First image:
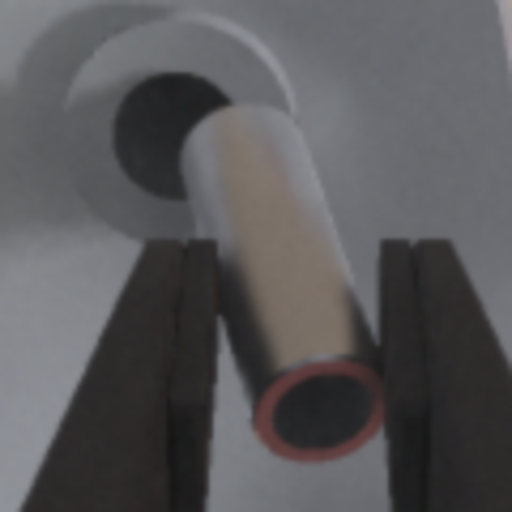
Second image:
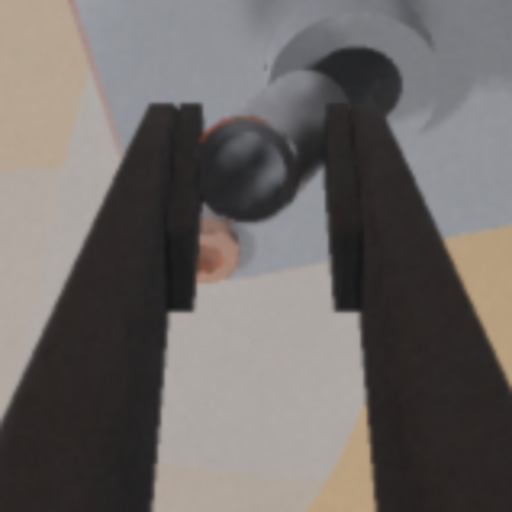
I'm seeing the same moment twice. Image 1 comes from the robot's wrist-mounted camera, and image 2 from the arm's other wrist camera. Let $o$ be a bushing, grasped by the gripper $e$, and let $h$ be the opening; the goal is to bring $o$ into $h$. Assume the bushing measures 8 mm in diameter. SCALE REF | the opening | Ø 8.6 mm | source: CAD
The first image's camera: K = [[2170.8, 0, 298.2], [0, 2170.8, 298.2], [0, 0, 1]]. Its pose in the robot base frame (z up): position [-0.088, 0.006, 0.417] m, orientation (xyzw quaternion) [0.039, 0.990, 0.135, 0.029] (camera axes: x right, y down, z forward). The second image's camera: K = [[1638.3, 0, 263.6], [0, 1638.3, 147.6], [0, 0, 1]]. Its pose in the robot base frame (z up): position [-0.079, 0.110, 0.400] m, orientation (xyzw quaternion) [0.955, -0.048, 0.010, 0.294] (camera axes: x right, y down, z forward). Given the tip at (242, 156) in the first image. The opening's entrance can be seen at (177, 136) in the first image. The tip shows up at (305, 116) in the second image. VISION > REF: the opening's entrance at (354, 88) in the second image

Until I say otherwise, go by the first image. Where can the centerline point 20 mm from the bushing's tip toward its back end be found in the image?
(306, 359)

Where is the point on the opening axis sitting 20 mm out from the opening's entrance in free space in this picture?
(141, 206)

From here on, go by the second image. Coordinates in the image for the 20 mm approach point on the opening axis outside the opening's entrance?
(377, 224)

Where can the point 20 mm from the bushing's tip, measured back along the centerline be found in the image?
(258, 159)

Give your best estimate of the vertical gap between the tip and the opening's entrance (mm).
4.8 mm

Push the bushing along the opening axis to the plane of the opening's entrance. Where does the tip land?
(301, 87)

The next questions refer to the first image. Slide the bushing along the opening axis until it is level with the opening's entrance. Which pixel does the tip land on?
(248, 141)

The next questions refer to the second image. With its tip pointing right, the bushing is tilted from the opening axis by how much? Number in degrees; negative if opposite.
10

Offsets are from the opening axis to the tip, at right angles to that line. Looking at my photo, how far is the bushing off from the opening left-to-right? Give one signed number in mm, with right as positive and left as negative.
-4.5 mm

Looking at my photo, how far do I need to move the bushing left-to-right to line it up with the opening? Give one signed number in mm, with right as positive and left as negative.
+4.5 mm

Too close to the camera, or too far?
Too close.

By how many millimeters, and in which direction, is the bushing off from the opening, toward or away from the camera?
1.0 mm toward the camera

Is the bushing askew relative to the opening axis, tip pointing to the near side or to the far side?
far side

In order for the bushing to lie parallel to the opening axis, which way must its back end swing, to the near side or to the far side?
far side
